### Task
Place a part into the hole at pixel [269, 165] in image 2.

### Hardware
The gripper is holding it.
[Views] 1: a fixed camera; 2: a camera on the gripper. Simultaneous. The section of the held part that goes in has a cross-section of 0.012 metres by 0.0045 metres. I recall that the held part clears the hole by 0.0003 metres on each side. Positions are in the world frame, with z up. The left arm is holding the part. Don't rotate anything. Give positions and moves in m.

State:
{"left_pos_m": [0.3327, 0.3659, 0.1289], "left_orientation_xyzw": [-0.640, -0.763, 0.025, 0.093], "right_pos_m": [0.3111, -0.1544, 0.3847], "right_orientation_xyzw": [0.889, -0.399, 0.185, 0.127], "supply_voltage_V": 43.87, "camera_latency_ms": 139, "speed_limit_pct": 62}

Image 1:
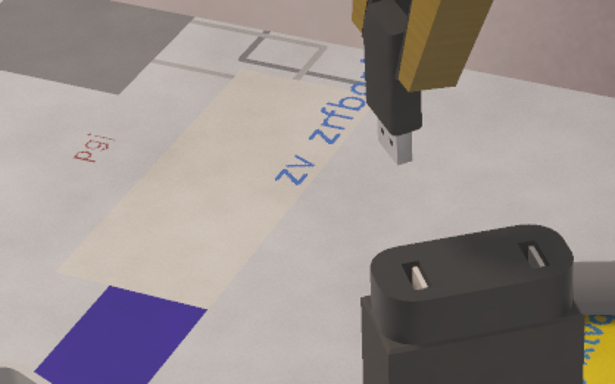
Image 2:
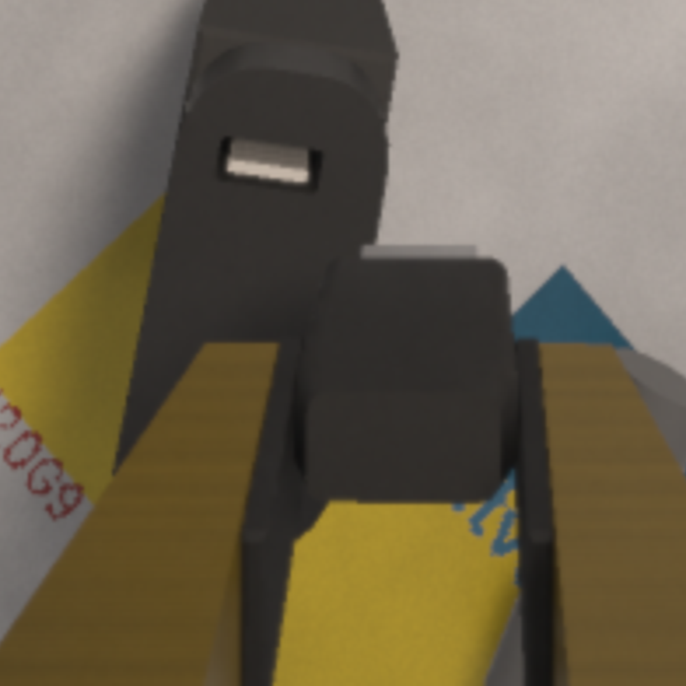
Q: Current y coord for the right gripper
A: -0.1544 m
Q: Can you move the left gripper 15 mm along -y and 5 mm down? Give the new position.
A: [0.3327, 0.3509, 0.1239]
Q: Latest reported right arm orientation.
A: [0.889, -0.399, 0.185, 0.127]
